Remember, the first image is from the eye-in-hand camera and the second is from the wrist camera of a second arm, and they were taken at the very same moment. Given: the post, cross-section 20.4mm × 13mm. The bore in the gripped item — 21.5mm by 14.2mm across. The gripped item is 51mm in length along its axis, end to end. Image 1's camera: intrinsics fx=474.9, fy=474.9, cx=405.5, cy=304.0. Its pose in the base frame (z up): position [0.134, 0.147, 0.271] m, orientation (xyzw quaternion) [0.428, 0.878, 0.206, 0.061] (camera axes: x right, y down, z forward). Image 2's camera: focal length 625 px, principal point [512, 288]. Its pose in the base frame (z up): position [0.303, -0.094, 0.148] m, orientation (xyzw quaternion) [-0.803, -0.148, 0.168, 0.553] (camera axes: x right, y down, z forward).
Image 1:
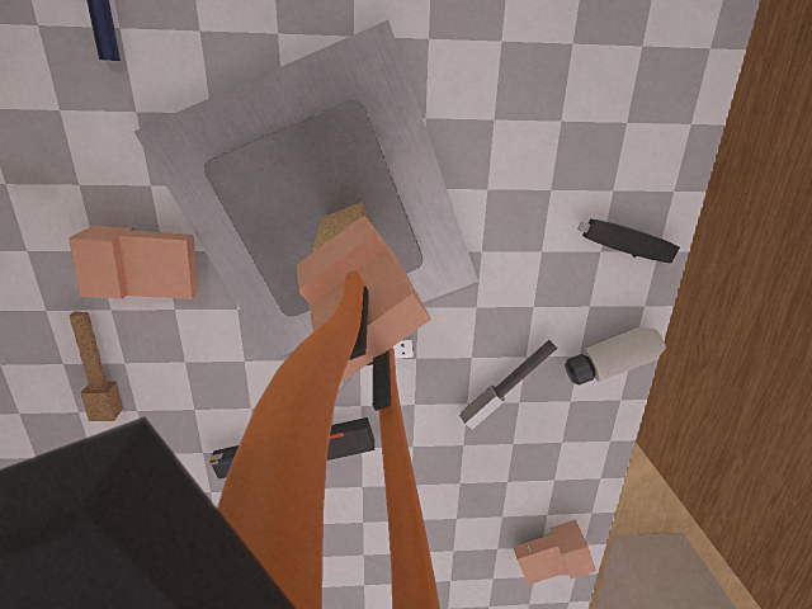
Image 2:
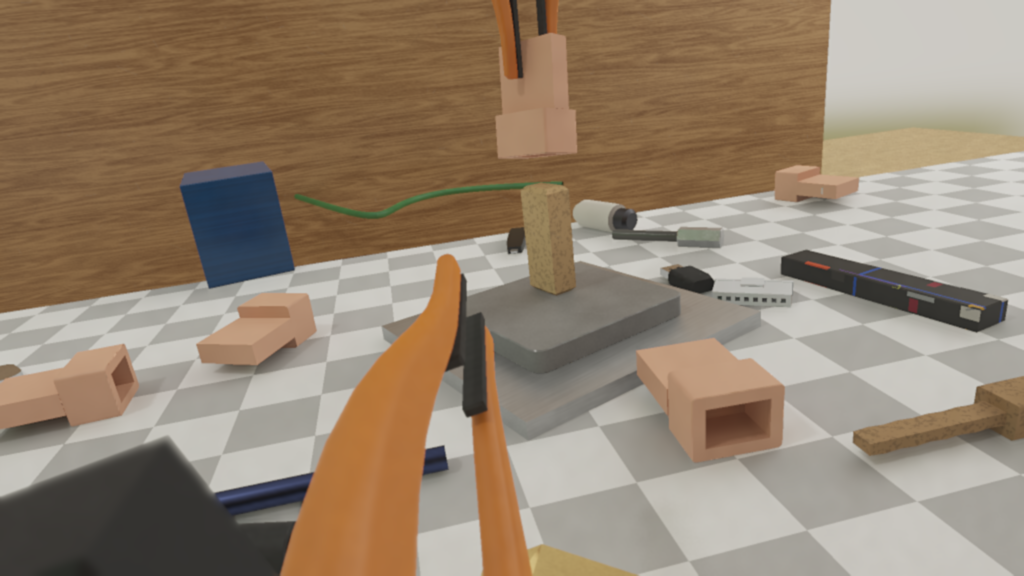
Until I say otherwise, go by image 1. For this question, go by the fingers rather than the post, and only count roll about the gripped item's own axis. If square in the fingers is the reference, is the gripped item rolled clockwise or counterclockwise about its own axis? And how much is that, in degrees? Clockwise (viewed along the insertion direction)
Counterclockwise, 14°
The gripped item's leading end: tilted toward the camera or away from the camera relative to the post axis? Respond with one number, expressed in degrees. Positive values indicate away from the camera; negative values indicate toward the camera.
-3
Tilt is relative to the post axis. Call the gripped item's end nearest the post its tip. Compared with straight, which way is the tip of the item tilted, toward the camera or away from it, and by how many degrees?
Toward the camera, 3°
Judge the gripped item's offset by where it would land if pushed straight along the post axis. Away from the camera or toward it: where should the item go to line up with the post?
Away from it
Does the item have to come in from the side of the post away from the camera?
No
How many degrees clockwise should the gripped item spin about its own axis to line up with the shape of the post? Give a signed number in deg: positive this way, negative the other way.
13
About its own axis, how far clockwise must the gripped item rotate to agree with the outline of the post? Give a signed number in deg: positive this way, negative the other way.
13
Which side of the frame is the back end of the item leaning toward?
Right
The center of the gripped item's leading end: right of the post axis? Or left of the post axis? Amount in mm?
Right, 2.7 mm
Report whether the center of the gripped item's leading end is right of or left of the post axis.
Right
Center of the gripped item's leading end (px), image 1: [348, 263]
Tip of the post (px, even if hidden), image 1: [342, 254]
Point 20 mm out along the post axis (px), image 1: [340, 272]
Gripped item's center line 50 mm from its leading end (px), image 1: [374, 339]
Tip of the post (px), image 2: [543, 185]
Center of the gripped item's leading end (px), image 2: [537, 155]
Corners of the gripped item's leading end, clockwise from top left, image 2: [496, 158], [546, 152], [578, 153], [529, 158]
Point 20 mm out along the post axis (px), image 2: [540, 142]
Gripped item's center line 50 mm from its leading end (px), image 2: [531, 43]
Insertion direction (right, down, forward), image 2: [0.11, 0.94, 0.33]
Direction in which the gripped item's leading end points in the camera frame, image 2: [0.06, 0.99, 0.15]
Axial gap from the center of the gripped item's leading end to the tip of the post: 13.9 mm
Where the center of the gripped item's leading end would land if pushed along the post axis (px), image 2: [539, 185]
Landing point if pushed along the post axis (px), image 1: [350, 251]
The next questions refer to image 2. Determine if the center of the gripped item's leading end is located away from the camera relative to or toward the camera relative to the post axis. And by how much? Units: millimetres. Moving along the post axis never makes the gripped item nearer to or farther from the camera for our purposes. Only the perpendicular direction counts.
Away, 2.5 mm
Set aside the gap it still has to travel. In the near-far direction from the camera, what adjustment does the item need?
Move it nearer the camera.
